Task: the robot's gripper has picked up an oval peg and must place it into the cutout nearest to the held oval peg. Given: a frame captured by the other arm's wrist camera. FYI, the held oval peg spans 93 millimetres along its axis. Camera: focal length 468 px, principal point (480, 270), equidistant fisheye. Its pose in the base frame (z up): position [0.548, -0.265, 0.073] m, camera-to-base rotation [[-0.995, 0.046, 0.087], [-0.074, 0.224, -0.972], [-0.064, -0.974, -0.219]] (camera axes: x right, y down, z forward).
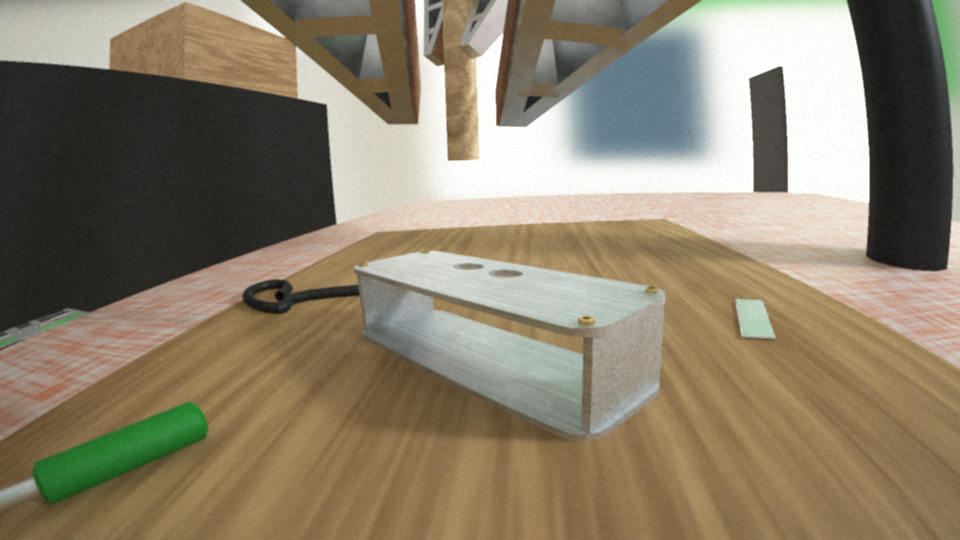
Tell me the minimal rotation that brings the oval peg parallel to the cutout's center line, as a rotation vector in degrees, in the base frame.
[2, 2, 0]
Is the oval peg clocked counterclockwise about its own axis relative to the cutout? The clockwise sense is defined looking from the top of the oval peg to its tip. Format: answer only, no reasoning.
Yes
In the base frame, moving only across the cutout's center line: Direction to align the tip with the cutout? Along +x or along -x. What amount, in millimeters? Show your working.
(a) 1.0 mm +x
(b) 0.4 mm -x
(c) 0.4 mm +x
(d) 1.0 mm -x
Move right ≈ -1.1 mm, along [-0.99, -0.11, 0.00]
Move to the far side ≈ -0.8 mm, along [0.11, -0.99, 0.00]
x: -1.1 × -0.99 + -0.8 × 0.11 = 1.0 mm
Final answer: a
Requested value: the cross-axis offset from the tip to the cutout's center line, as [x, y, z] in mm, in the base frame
[1.0, 1.0, 0.0]
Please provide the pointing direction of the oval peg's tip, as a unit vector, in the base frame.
[0.03, -0.03, -1.00]
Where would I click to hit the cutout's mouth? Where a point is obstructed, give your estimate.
(468, 266)
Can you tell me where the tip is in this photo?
(463, 160)
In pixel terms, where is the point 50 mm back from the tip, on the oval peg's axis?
(459, 37)
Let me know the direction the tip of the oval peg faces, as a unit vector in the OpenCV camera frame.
[0.03, 0.97, 0.25]
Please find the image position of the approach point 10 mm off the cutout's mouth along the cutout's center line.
(466, 242)
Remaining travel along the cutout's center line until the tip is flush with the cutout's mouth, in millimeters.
42.5 mm
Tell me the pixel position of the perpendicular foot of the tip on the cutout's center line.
(460, 160)
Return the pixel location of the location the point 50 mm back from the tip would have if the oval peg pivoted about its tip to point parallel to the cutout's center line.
(455, 38)
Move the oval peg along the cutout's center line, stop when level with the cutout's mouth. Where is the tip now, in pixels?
(470, 265)
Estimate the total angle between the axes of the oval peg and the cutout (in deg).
3°
